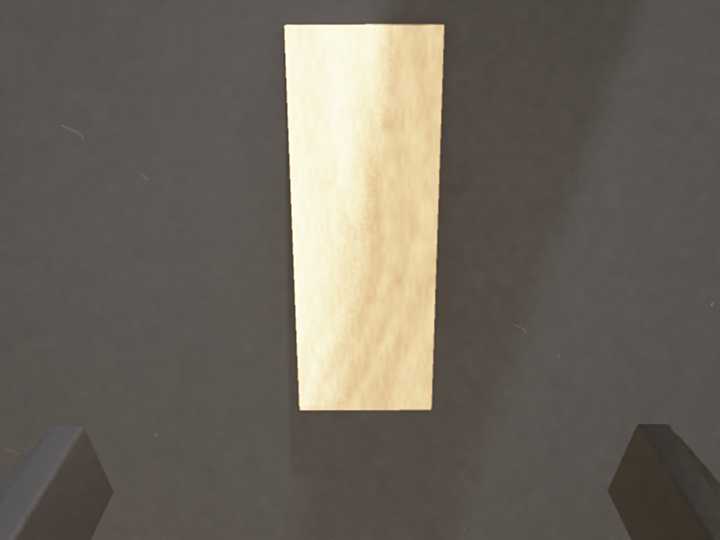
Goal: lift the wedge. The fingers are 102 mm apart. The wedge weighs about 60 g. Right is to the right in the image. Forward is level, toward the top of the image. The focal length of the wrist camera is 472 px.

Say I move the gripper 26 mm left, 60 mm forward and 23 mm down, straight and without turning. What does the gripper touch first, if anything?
Nothing
